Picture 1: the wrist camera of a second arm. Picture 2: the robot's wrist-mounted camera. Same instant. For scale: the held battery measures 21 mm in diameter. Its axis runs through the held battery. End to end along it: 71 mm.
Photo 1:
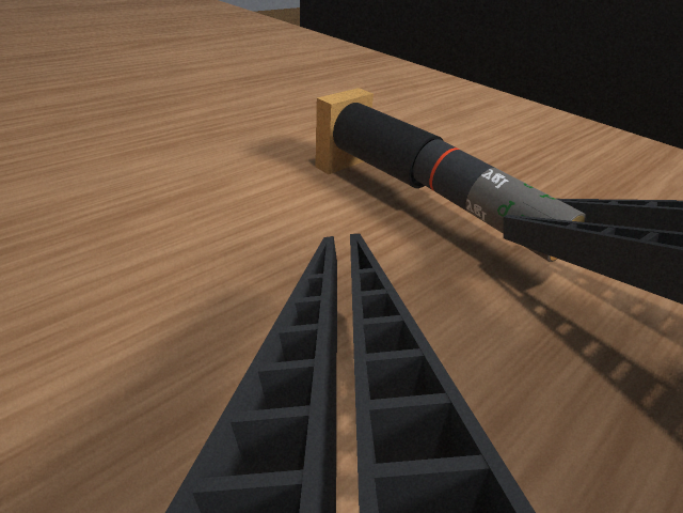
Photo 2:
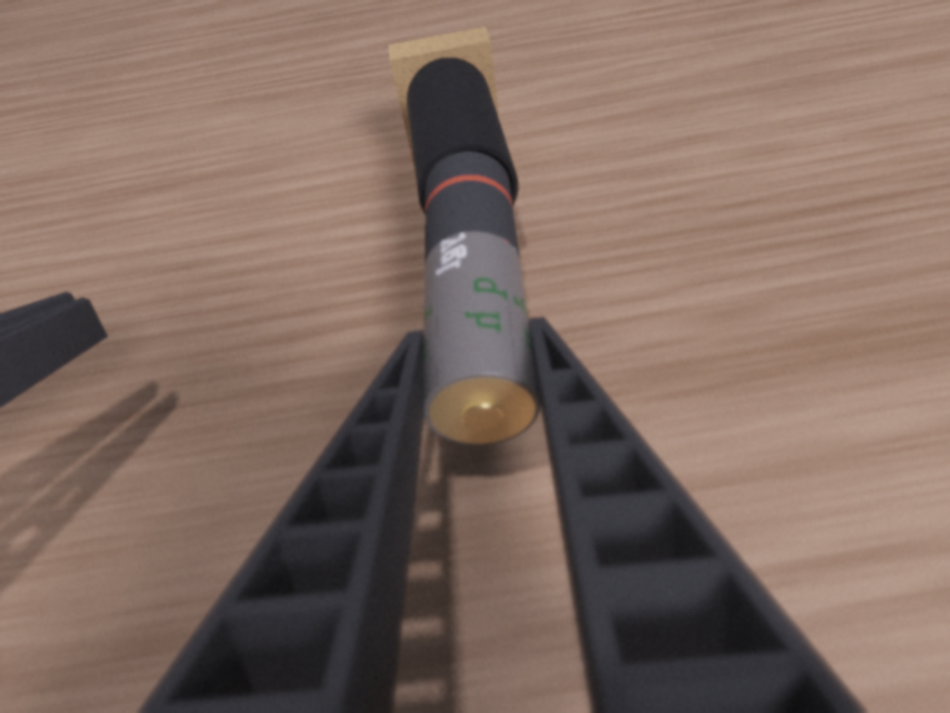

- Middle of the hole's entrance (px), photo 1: [427, 162]
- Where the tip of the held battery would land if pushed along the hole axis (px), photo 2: [467, 186]
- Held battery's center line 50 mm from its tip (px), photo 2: [476, 332]
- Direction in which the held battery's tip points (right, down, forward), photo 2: [-0.04, -0.74, 0.67]

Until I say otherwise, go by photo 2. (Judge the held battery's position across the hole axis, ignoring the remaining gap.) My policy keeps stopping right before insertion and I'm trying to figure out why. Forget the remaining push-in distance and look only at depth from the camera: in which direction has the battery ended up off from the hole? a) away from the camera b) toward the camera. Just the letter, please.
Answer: b

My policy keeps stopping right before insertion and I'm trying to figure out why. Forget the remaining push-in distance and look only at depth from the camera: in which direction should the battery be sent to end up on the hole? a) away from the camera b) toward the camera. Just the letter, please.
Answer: a
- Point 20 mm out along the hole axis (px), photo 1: [462, 179]
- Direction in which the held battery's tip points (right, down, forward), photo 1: [-0.60, -0.54, 0.59]

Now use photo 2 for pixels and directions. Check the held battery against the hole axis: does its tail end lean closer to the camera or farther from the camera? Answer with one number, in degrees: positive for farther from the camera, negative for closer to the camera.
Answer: 1
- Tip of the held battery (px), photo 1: [429, 160]
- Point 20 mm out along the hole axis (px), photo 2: [479, 238]
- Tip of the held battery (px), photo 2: [467, 188]
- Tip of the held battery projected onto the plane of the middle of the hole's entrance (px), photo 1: [427, 160]
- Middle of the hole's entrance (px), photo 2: [468, 191]
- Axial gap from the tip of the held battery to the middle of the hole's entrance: 1.0 mm
